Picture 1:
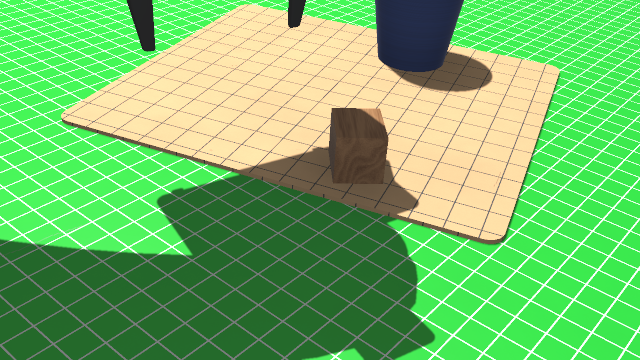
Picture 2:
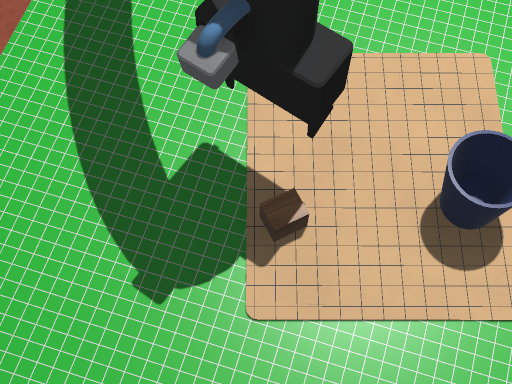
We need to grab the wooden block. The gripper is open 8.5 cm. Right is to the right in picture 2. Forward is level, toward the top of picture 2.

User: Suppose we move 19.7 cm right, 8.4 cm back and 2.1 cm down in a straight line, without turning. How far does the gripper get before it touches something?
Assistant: About 12.8 cm
